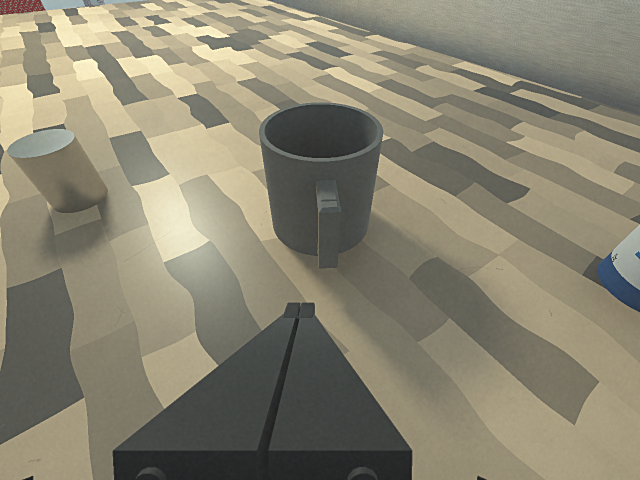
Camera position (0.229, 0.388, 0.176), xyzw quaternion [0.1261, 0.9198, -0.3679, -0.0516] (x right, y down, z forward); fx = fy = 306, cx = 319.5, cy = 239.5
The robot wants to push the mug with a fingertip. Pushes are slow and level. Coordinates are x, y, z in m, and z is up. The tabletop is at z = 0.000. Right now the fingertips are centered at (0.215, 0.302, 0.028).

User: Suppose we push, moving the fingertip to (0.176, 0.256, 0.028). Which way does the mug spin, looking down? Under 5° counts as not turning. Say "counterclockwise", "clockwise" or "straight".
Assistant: counterclockwise

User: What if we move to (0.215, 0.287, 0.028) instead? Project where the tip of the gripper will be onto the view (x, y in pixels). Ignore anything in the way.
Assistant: (295, 291)

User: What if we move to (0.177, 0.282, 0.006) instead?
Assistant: (351, 290)

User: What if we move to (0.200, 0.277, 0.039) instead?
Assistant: (314, 259)

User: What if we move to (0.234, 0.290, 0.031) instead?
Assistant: (262, 299)

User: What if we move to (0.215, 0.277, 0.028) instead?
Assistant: (291, 277)
